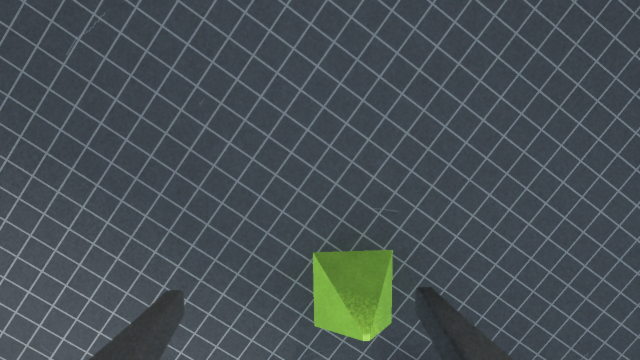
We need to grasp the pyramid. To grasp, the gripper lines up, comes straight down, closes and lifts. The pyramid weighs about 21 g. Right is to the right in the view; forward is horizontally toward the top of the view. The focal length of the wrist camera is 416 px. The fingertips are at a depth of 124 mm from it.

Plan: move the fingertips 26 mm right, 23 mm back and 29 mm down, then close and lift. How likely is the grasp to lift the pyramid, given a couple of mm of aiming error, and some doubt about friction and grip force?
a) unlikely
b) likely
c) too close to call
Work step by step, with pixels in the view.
Open fingertips: (278, 319) and (457, 316)
Their height above the table: 45 mm
Way in: clear.
Between the pads: nothing. They close 11 mm short of it.
Answer: a
